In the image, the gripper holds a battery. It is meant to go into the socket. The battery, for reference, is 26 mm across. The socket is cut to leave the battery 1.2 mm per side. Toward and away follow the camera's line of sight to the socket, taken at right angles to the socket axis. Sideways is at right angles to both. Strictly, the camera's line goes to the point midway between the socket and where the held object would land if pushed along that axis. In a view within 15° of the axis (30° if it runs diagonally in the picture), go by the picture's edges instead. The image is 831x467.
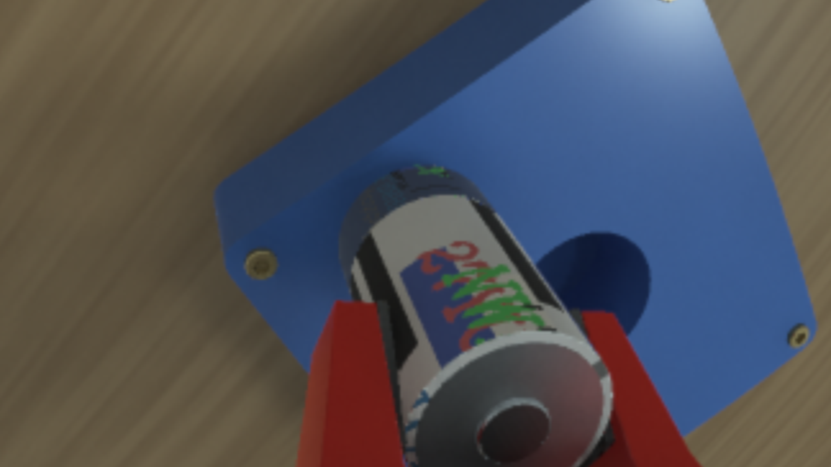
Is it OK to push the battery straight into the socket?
No. Move the battery 17.0 mm to the right and 34.8 mm away from the viewer. Then slide it straight in.
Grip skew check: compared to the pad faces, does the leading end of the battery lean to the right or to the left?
right
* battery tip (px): (416, 239)
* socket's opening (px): (583, 302)
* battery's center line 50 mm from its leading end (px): (511, 427)
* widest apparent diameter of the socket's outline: 155 px
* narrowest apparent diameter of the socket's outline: 115 px
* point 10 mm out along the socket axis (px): (606, 331)
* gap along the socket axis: 3.3 mm
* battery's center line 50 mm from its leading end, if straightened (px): (525, 429)
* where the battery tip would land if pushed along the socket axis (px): (411, 230)
